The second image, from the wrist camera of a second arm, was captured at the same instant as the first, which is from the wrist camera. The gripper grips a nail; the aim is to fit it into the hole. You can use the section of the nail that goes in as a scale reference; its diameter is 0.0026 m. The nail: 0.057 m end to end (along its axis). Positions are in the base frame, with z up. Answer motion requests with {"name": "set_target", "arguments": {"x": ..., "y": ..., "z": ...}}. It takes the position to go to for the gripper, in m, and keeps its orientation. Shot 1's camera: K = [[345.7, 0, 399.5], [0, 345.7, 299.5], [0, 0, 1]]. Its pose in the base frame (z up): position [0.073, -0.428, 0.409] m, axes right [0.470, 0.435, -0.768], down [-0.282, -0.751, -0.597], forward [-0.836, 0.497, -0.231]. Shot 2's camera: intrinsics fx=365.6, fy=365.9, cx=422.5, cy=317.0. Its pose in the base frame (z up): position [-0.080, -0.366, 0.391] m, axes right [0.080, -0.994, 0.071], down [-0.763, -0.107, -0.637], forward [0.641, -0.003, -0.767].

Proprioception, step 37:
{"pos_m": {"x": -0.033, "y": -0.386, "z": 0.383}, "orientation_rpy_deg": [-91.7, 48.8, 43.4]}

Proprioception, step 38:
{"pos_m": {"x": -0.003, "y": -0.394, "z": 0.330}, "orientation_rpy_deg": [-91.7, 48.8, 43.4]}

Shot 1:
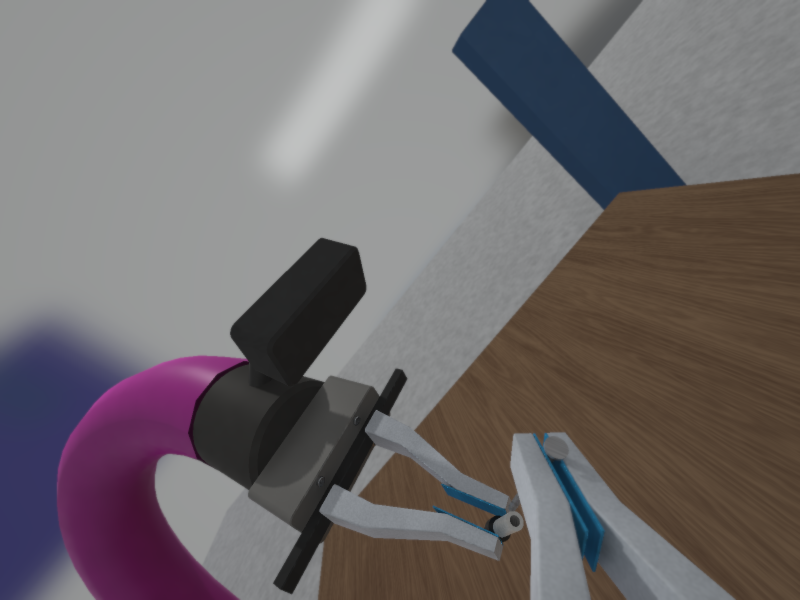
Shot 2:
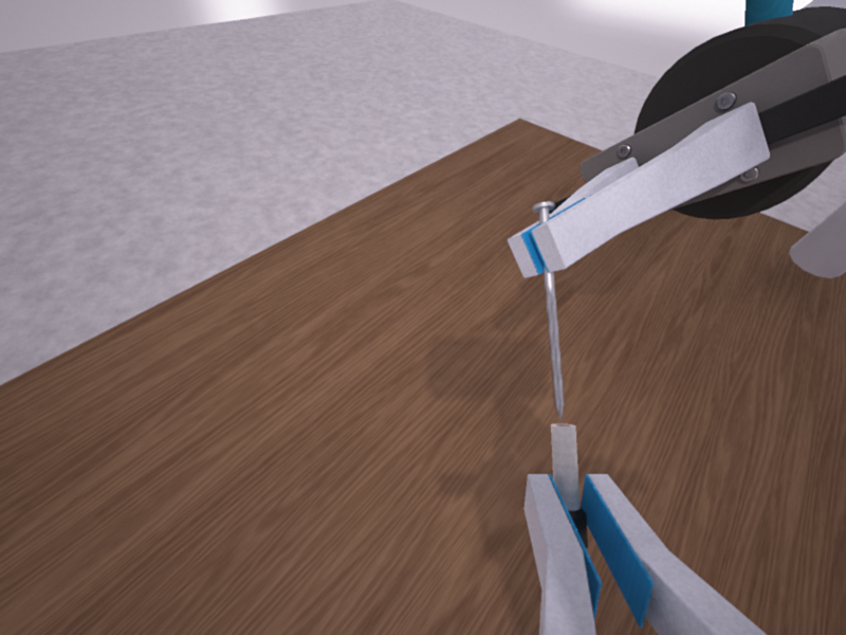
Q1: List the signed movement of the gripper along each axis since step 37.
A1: {"x": 0.030, "y": -0.008, "z": -0.053}
